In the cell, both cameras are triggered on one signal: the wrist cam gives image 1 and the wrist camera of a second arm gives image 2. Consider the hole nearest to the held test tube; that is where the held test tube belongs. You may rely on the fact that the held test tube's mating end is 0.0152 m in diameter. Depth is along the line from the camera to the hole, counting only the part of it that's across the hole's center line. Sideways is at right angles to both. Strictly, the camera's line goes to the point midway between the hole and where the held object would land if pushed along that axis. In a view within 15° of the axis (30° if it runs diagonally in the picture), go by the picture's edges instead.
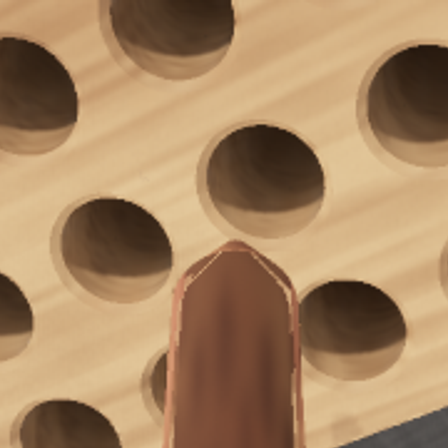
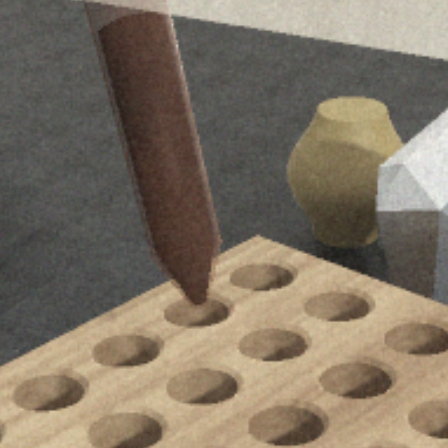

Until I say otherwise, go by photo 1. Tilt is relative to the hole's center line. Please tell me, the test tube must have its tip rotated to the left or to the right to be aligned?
To the right.
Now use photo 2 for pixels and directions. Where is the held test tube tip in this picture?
[199, 304]
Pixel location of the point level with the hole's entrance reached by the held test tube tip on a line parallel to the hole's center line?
[201, 382]
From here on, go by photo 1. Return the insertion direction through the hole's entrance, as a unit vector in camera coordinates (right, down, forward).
[0.17, -0.62, 0.77]
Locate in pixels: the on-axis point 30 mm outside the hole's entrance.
[219, 291]
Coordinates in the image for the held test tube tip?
[235, 253]
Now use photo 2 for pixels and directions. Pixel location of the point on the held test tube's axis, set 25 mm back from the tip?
[174, 199]
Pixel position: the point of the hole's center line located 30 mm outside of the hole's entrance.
[198, 260]
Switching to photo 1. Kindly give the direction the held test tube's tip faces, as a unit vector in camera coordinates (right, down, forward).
[-0.02, -0.64, 0.77]
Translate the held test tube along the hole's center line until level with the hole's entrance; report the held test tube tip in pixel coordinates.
[263, 187]
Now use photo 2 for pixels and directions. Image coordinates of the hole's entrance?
[201, 382]
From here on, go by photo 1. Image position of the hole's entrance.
[263, 186]
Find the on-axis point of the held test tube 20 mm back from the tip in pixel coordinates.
[234, 335]
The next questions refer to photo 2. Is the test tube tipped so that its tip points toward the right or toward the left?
Its tip points toward the right.
